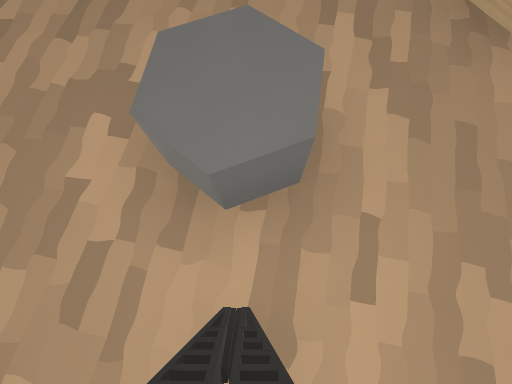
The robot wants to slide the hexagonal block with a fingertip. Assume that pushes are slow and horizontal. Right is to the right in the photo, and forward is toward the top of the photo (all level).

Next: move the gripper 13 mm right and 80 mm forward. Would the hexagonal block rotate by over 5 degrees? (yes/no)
yes

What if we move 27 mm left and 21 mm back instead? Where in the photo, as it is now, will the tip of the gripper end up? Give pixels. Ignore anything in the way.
(157, 380)

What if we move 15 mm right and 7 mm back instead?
(278, 334)
